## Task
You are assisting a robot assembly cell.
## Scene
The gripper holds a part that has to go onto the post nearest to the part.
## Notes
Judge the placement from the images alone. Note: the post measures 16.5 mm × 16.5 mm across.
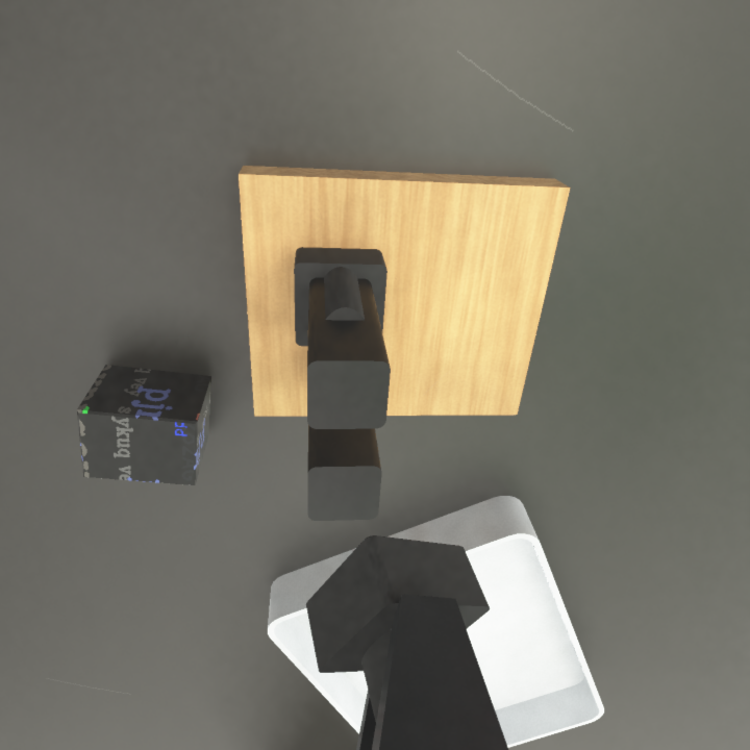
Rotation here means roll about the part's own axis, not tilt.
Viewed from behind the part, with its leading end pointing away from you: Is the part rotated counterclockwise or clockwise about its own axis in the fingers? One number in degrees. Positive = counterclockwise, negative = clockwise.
-24
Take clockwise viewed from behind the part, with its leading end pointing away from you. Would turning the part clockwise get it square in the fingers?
No
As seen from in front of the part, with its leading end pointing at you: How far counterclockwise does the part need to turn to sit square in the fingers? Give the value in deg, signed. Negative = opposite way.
-24
